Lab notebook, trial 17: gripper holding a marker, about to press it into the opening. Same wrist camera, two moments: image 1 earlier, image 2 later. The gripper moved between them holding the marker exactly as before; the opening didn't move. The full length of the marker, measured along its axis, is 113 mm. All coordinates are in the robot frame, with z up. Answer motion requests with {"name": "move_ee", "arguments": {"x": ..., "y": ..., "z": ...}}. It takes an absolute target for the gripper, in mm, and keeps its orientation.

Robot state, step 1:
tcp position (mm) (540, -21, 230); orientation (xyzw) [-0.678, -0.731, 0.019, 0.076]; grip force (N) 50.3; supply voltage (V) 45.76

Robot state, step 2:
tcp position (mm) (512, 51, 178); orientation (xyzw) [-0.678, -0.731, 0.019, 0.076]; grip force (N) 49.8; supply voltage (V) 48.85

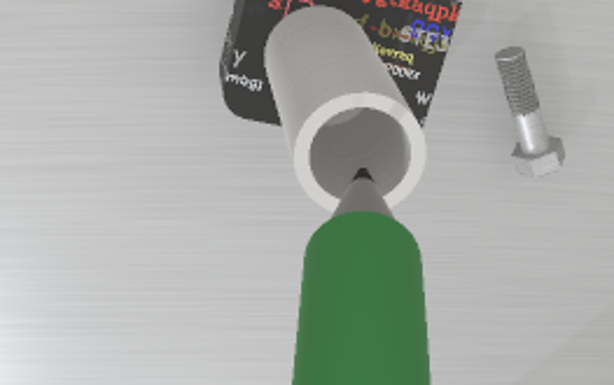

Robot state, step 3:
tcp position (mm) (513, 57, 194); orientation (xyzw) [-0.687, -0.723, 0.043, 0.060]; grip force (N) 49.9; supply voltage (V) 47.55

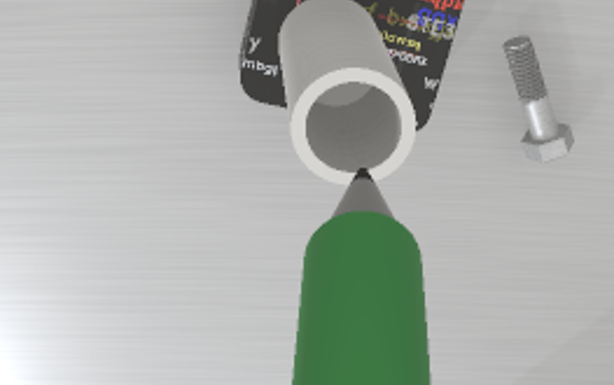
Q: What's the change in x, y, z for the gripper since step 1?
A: (-27, 78, -36)
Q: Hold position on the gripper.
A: {"name": "move_ee", "arguments": {"x": 513, "y": 57, "z": 194}}
